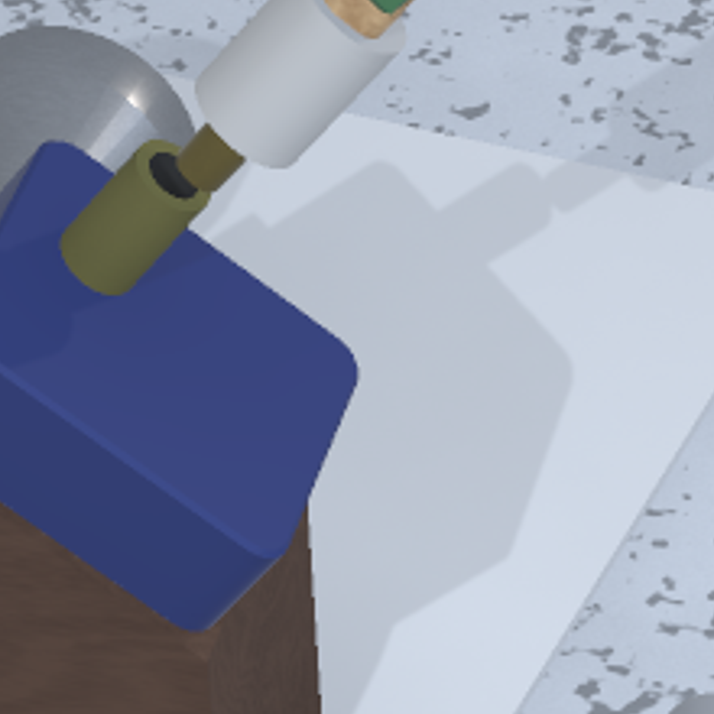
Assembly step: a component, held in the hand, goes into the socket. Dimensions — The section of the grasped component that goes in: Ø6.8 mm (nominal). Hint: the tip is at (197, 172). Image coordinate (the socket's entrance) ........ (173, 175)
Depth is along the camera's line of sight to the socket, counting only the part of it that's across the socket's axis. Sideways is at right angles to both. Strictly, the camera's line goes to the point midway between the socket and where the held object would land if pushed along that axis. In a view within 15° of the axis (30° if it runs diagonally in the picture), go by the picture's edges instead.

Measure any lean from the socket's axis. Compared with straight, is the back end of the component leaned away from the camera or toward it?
Away from the camera
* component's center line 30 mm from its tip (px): (344, 15)
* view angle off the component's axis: 60 deg
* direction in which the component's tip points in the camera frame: [-0.63, 0.58, 0.51]
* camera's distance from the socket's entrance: 63.9 cm
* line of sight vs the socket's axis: 53 deg
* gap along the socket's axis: 3.2 mm
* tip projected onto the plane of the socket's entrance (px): (183, 187)
